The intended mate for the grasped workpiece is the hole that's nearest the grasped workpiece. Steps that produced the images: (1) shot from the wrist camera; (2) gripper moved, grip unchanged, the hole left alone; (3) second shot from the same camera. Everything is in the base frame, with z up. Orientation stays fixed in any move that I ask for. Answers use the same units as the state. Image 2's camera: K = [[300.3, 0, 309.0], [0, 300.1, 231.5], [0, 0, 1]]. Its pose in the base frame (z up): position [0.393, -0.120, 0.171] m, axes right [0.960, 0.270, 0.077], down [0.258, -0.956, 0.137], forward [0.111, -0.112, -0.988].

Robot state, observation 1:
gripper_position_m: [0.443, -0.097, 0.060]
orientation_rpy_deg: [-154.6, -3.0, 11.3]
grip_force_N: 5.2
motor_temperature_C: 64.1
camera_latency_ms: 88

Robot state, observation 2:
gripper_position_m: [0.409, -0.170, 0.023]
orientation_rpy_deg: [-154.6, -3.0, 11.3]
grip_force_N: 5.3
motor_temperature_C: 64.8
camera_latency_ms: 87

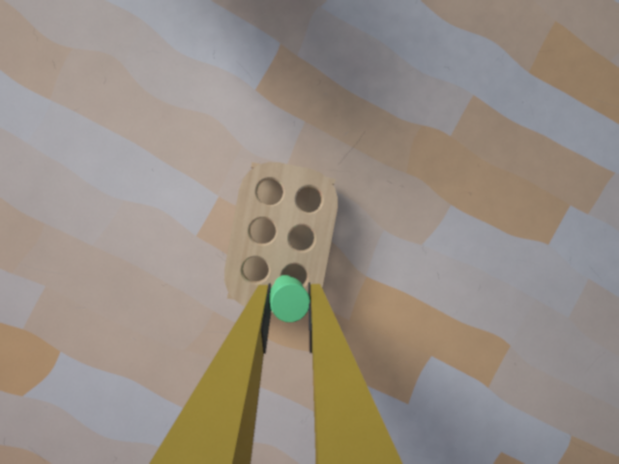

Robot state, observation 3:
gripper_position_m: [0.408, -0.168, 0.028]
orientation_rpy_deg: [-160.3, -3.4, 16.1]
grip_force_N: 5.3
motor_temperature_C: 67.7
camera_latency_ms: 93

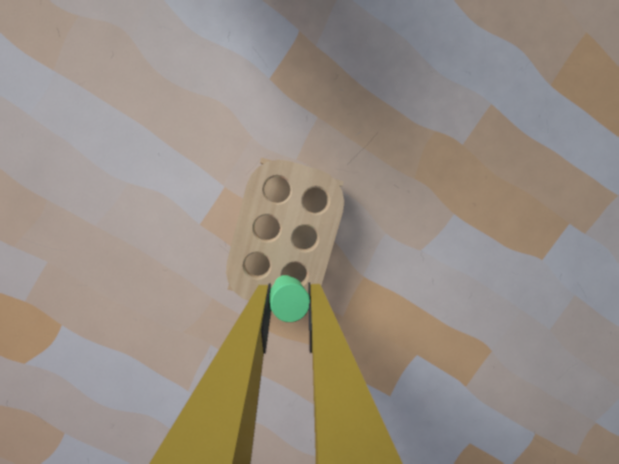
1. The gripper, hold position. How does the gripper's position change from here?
[0.000, 0.000, 0.000]

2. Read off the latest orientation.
[-160.3, -3.4, 16.1]

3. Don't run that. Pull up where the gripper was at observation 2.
[0.409, -0.170, 0.023]

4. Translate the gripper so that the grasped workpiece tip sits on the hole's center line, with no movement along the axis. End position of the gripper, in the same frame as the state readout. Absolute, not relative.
[0.413, -0.163, 0.028]
